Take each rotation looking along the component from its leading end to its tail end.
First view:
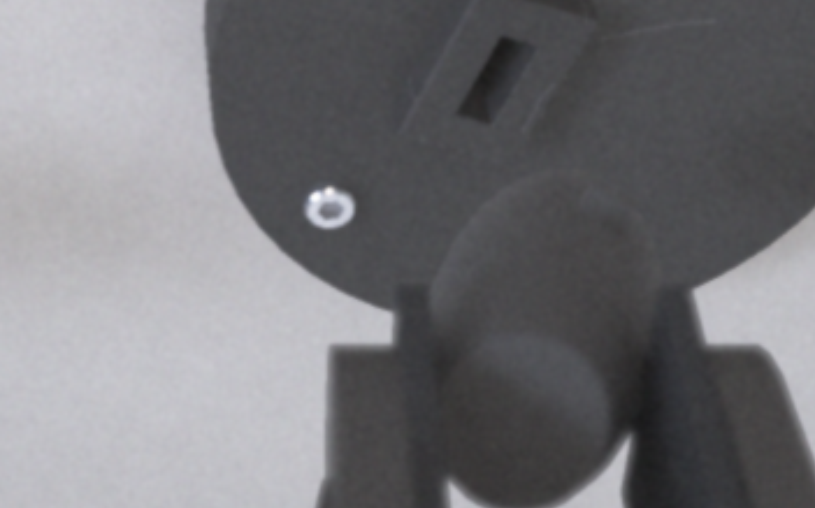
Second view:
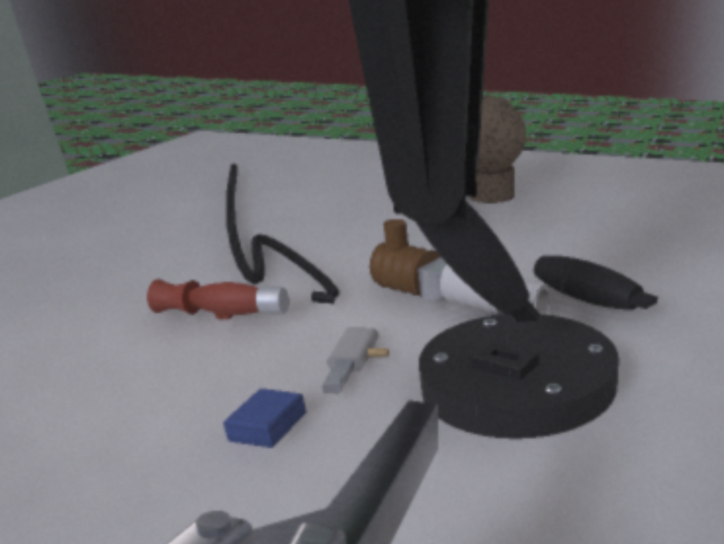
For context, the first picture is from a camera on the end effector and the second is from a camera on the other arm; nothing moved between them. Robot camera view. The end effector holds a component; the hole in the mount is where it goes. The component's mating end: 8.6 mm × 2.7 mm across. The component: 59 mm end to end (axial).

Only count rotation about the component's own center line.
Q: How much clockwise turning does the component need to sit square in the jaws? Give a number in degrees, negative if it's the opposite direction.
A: 26
